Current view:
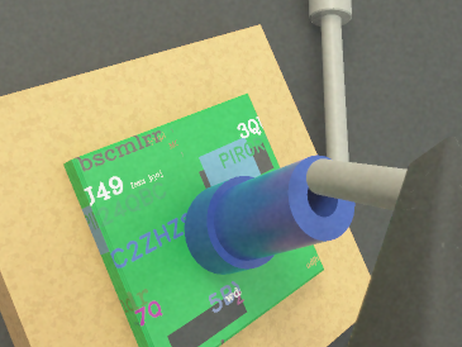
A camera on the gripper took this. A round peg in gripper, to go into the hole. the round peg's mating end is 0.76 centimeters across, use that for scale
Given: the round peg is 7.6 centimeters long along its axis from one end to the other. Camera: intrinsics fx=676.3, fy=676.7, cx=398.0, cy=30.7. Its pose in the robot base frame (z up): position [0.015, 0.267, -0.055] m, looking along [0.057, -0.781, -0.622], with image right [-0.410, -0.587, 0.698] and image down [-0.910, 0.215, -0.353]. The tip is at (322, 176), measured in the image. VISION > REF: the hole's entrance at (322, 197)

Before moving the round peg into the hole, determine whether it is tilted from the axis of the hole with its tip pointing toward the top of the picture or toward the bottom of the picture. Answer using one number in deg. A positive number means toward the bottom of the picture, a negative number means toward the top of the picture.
-14.0

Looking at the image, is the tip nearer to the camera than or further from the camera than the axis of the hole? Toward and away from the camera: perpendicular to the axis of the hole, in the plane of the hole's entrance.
nearer

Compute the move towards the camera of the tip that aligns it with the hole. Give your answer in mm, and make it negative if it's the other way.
-7.6

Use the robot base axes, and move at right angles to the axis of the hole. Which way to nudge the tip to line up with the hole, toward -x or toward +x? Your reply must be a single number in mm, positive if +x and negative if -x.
-5.5

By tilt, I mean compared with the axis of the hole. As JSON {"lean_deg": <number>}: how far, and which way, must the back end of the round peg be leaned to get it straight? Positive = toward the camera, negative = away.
{"lean_deg": -14.1}

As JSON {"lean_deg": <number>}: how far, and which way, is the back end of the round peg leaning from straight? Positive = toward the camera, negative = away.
{"lean_deg": 14.1}

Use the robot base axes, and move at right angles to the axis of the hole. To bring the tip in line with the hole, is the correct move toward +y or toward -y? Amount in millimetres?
-y, 6.8 mm

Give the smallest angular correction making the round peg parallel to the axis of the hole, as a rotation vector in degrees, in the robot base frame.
[16, 12, 0]

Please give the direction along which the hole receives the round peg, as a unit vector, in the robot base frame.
[0.00, 0.00, -1.00]

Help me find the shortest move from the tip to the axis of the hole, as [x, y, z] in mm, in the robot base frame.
[-5.5, -6.8, 0.0]
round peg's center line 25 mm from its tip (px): (387, 187)
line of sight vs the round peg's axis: 29.6°
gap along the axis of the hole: 10.5 mm
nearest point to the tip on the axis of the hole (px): (352, 187)
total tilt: 19.8°
